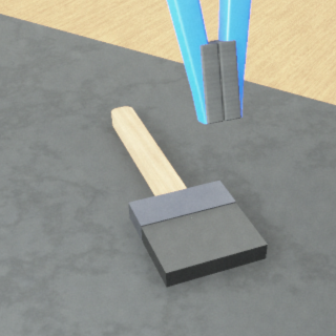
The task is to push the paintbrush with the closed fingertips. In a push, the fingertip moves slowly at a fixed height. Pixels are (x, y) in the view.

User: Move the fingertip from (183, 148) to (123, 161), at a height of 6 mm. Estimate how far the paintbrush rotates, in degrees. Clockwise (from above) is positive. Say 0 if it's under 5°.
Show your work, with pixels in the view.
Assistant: In the view, it goes mostly left.
The center of mass is at (175, 199).
The push's line passes above the center of mass.
Pushing left, above the center of mass, turns it counterclockwise.
Answer: -21
